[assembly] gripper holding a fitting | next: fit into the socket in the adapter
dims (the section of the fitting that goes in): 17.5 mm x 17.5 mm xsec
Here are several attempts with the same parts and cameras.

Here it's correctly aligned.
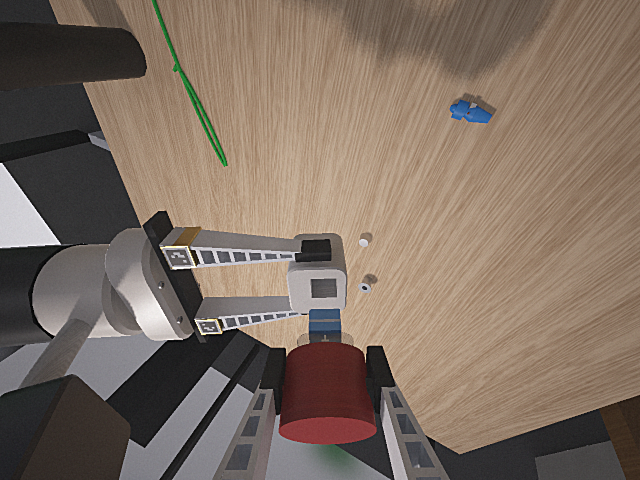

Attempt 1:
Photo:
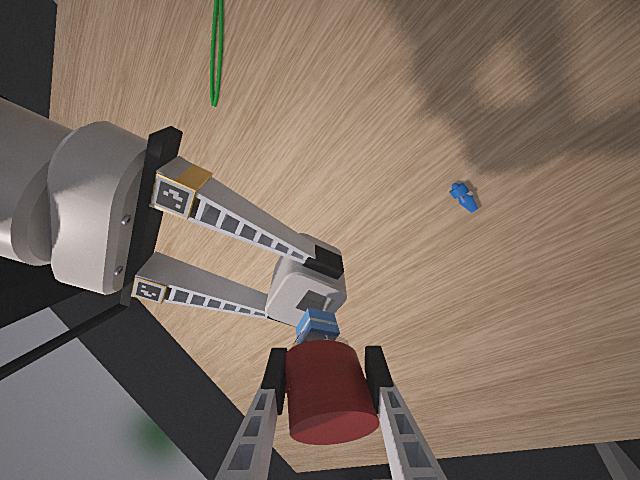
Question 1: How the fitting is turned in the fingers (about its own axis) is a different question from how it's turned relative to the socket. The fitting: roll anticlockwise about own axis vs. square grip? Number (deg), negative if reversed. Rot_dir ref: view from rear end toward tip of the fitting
-28
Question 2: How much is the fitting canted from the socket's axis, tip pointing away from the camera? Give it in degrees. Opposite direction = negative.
2
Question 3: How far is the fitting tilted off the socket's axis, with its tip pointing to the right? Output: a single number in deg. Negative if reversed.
-10
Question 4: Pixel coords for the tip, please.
x=314, y=320
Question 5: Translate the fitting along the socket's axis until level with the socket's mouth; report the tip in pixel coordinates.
x=314, y=310

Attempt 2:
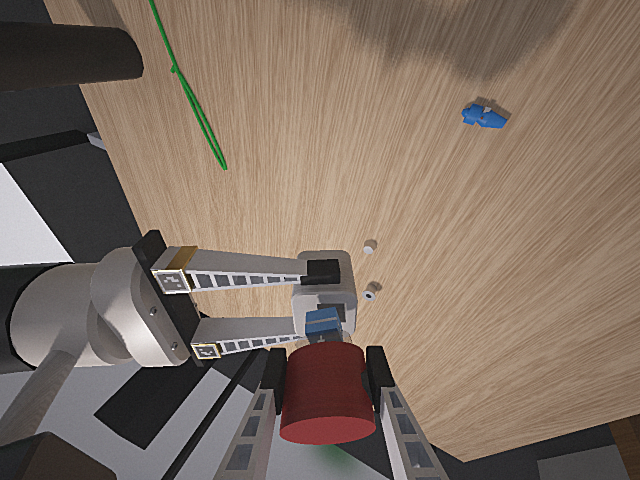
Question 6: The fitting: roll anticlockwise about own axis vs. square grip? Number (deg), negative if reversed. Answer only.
13
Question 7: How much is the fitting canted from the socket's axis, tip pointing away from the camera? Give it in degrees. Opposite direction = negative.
0
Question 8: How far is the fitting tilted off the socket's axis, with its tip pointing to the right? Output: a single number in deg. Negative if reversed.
0
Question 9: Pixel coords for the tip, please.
x=324, y=318
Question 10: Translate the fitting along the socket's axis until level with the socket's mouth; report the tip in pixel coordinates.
x=324, y=310

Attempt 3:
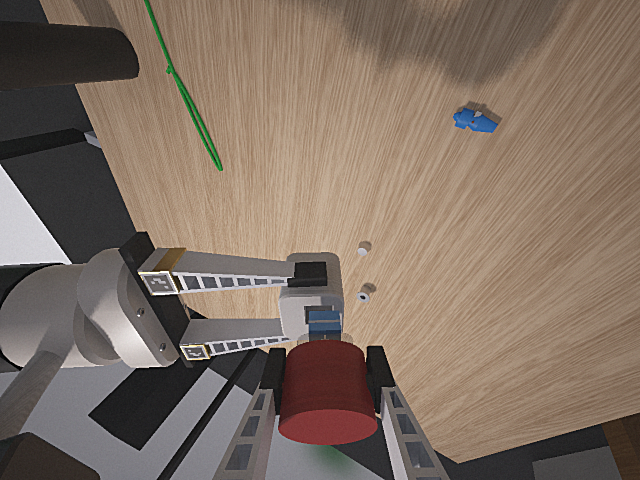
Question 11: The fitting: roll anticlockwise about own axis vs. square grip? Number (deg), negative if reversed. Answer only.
0
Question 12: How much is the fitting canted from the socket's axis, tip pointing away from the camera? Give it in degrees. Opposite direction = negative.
5
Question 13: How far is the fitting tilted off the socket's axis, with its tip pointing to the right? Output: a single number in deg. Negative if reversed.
0
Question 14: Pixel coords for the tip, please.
x=324, y=321
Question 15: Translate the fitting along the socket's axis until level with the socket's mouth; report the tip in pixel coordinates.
x=324, y=312

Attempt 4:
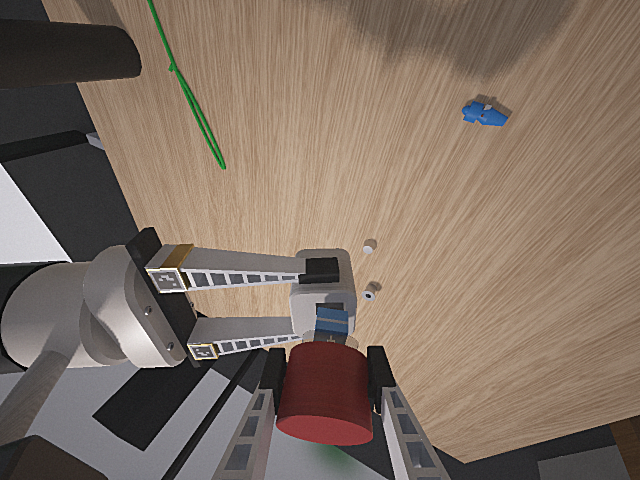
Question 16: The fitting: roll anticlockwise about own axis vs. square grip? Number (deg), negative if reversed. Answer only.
-8
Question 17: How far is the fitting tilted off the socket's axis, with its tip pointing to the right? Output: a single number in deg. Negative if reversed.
5
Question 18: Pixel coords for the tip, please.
x=331, y=318
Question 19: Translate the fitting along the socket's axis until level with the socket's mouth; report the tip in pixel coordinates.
x=330, y=312

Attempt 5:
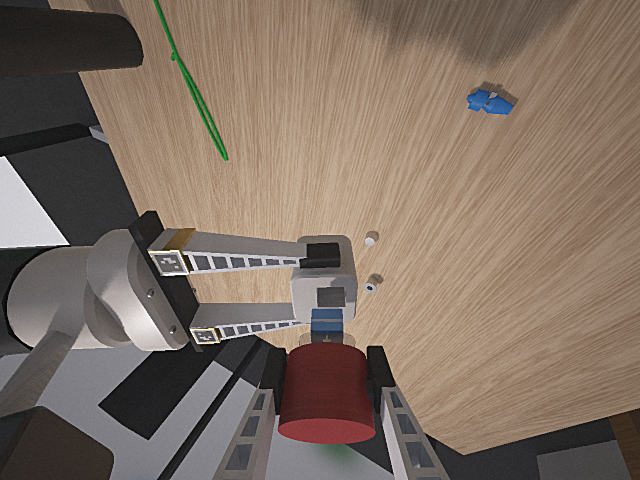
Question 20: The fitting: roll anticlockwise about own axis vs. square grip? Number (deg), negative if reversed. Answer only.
0
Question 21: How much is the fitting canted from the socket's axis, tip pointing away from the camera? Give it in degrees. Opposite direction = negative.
0
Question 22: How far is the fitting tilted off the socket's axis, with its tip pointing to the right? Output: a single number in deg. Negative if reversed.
1
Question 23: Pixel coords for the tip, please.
x=327, y=317
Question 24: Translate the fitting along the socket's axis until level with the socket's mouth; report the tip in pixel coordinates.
x=327, y=304
